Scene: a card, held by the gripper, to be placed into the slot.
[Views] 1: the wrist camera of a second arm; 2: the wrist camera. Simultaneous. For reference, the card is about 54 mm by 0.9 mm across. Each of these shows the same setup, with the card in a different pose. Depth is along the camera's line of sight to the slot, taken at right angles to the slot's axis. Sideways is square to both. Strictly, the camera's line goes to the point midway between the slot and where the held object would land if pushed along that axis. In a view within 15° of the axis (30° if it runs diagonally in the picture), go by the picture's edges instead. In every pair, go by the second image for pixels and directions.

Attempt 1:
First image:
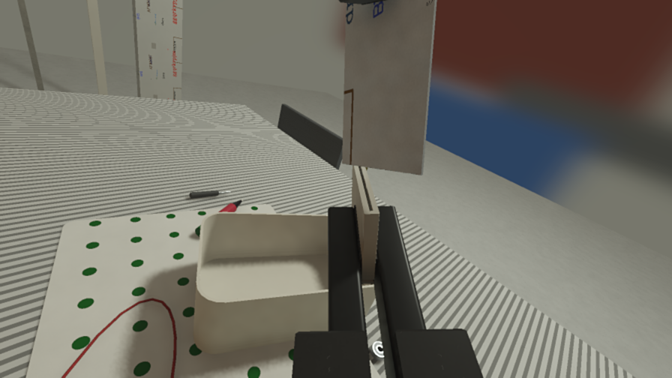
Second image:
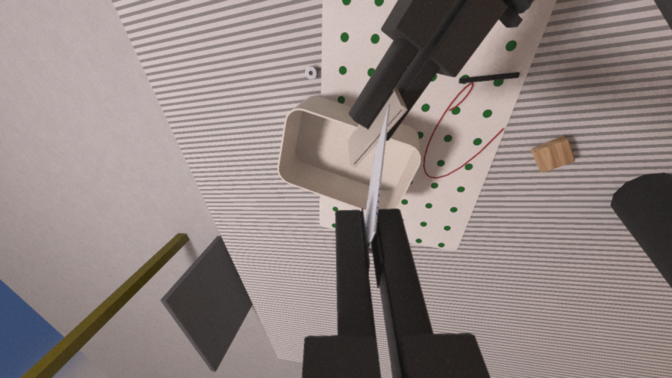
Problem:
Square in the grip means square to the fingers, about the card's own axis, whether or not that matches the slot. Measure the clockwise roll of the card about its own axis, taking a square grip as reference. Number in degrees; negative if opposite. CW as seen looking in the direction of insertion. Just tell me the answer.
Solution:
+5
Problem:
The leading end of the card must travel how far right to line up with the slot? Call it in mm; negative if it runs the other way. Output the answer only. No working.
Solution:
-3.3
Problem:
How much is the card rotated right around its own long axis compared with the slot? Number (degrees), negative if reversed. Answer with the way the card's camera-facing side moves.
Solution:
-29
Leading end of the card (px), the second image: [380, 136]
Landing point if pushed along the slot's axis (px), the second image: [378, 129]
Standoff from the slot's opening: 9.5 mm

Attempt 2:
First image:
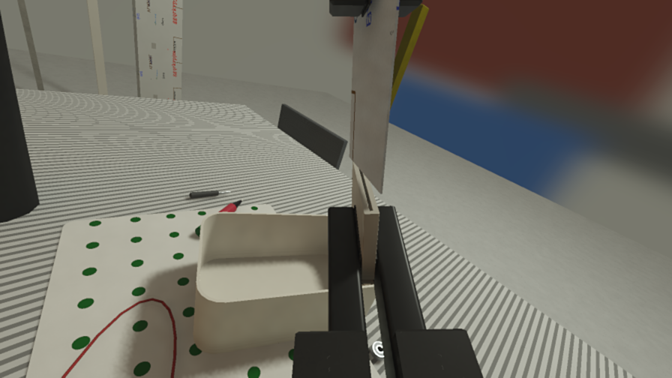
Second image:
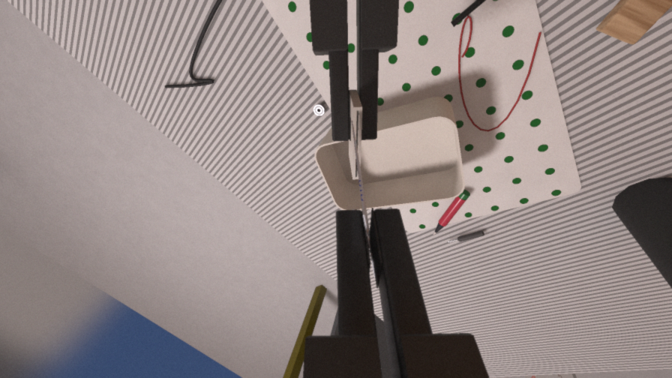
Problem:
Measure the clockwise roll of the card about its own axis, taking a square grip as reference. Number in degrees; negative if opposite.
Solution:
-9
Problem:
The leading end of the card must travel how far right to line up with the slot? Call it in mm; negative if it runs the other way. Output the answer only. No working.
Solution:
+0.8
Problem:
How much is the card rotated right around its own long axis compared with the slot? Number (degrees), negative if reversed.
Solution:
-9
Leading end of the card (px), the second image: [357, 153]
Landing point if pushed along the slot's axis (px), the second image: [356, 151]
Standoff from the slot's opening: 2.8 mm

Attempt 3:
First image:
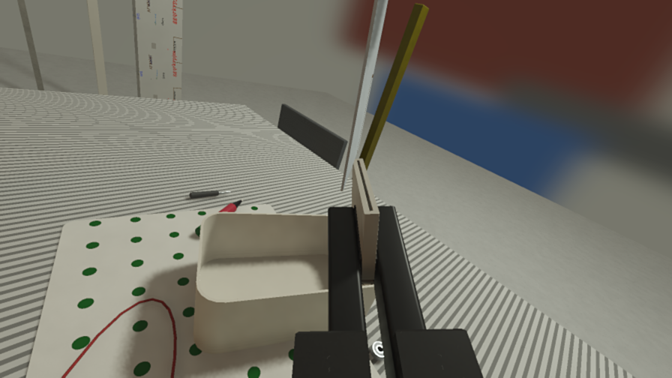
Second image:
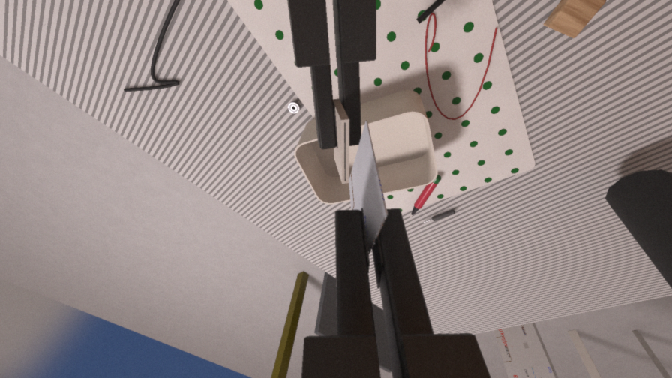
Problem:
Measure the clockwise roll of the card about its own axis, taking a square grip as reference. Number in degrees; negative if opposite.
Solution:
+12
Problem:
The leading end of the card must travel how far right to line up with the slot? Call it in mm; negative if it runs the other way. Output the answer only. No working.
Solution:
-8.8
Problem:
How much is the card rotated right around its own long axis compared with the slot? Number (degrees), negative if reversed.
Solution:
+12
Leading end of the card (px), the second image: [357, 153]
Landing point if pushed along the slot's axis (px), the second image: [353, 145]
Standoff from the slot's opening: 11.3 mm

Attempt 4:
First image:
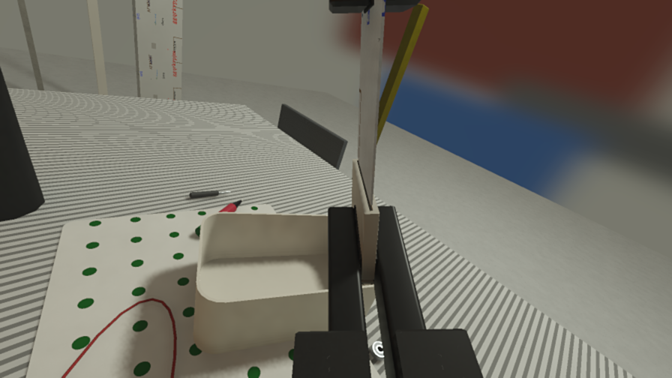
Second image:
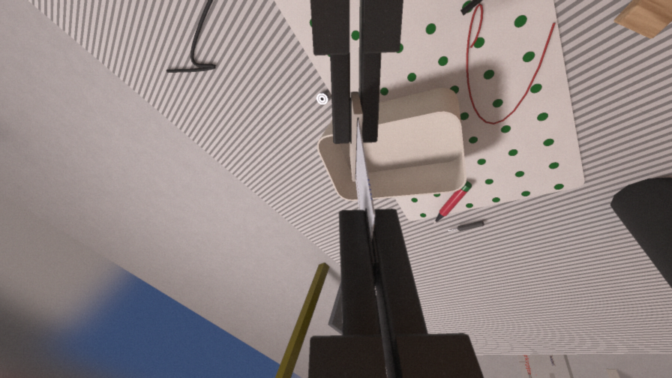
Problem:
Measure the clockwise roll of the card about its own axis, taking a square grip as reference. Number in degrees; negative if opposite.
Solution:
0
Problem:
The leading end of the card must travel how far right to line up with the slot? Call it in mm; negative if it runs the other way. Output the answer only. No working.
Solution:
0.0
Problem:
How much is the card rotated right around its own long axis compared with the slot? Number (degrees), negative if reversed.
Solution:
0
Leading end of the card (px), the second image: [357, 153]
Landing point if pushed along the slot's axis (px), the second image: [357, 151]
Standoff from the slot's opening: 2.3 mm
